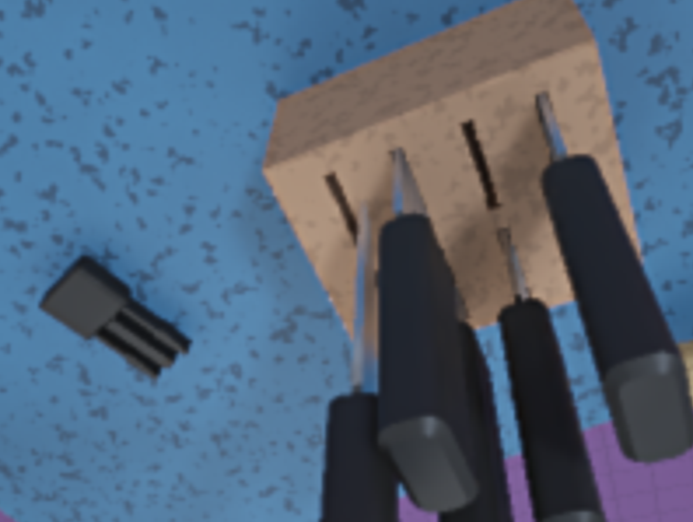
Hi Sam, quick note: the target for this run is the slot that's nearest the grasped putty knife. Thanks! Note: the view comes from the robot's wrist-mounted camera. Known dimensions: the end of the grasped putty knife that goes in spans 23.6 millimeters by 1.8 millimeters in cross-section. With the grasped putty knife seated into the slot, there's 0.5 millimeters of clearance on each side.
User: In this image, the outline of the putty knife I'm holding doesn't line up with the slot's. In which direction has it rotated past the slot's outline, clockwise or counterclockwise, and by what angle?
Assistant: Clockwise, 15°.

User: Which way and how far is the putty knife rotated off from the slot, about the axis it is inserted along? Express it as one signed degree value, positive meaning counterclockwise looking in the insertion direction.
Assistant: -15°

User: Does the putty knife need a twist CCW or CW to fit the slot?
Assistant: It needs a 15° twist CCW.

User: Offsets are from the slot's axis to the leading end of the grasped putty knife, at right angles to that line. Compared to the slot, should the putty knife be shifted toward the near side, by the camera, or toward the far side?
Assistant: Toward the near side, 3.8 mm.

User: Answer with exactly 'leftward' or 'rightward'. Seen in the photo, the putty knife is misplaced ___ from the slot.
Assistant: rightward

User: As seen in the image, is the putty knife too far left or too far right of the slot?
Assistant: Too far right
